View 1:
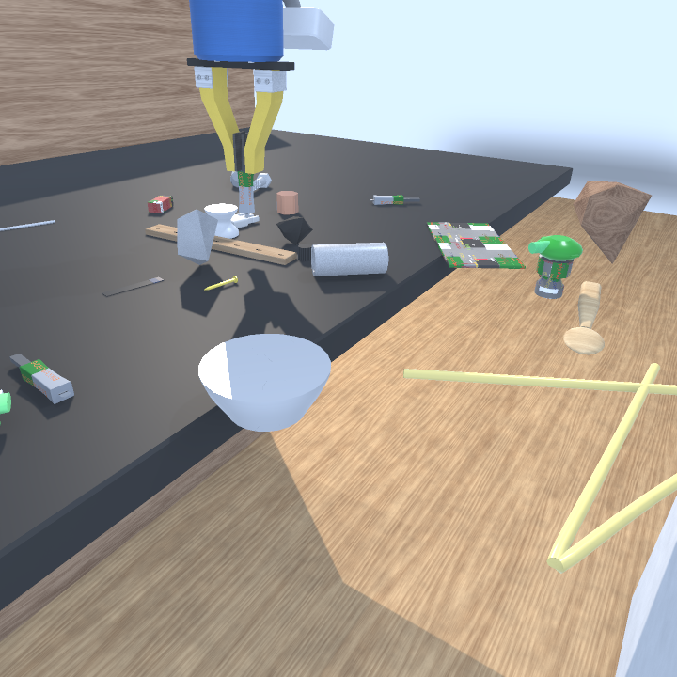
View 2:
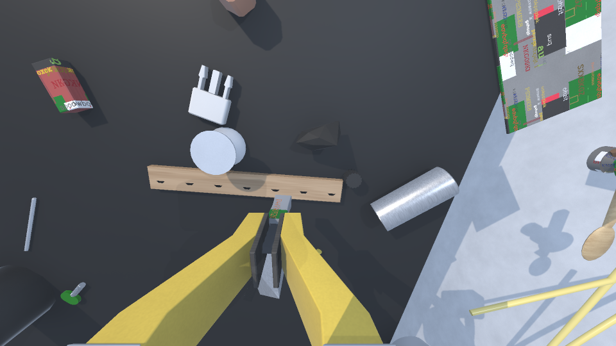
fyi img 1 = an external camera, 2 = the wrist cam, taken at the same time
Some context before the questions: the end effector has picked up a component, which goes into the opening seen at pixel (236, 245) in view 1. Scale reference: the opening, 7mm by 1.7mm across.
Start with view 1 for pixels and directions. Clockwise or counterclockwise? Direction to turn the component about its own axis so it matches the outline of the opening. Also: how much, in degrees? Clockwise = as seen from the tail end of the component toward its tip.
Unclear from this view: probably between 18 degrees clockwise and 24 degrees counterclockwise. I'd look again from closer, or from another side.

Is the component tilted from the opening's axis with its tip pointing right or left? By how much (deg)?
Left, 1 degree

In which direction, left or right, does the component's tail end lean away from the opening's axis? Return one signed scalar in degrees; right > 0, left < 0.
+1

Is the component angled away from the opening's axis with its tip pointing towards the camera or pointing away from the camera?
Towards

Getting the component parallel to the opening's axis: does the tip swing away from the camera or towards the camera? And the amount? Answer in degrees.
Away, 3 degrees

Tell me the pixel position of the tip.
[246, 216]

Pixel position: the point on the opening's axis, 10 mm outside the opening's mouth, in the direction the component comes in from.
[236, 235]

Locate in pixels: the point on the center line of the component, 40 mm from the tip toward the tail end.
[245, 174]

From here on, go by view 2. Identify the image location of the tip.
[283, 199]

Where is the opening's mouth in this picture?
[275, 190]

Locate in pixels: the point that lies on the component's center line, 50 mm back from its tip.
[273, 232]

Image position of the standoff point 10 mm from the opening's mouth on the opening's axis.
[273, 194]

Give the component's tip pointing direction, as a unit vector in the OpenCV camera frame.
[0.01, -0.25, 0.97]

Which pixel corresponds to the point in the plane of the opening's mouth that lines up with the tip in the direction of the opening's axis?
[286, 185]

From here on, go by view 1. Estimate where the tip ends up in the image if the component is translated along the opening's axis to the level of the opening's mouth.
[248, 245]
